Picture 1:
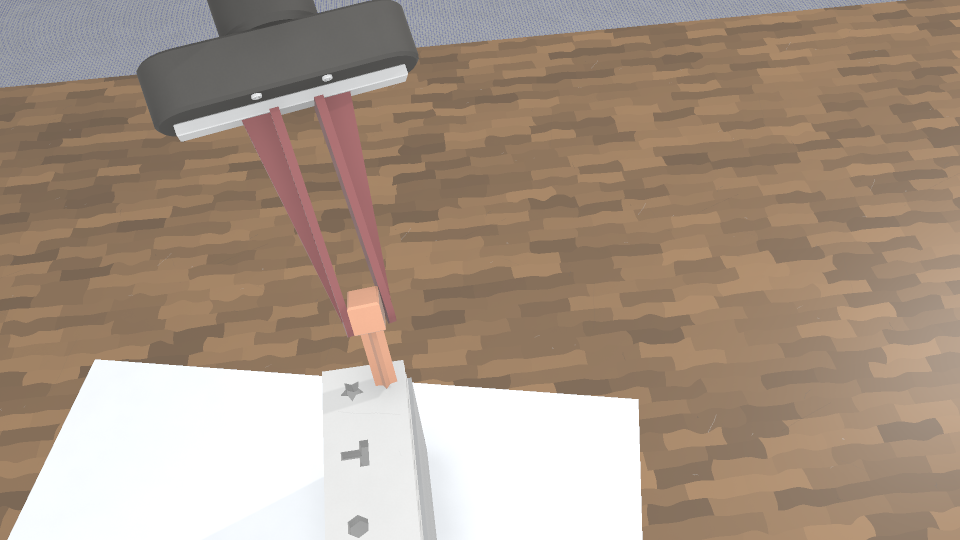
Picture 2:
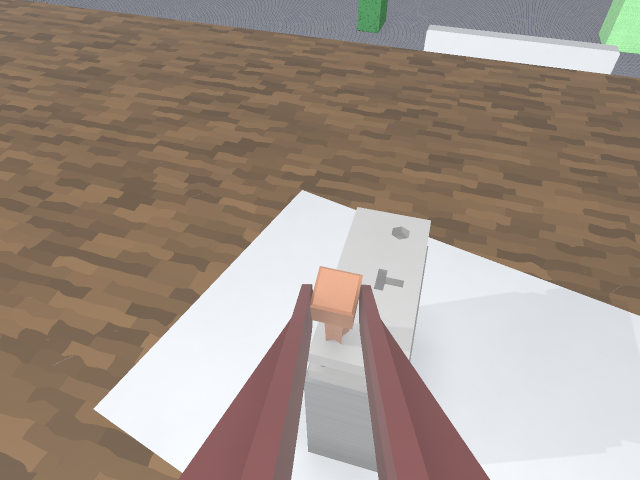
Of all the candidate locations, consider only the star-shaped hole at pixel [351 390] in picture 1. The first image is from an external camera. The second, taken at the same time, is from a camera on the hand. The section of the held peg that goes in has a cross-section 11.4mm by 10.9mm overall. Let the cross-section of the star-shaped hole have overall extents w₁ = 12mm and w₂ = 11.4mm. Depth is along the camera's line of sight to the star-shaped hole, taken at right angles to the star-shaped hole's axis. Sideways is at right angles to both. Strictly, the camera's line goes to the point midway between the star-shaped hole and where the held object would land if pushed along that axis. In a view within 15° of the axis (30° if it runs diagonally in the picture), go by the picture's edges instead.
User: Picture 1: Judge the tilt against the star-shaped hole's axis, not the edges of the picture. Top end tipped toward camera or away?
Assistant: away
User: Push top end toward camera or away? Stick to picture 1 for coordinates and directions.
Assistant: toward
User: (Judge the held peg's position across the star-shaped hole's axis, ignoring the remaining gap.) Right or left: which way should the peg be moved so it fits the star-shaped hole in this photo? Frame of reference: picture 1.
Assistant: left
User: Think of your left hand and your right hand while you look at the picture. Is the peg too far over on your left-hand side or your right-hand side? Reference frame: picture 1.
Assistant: It's too far over on the right-hand side.
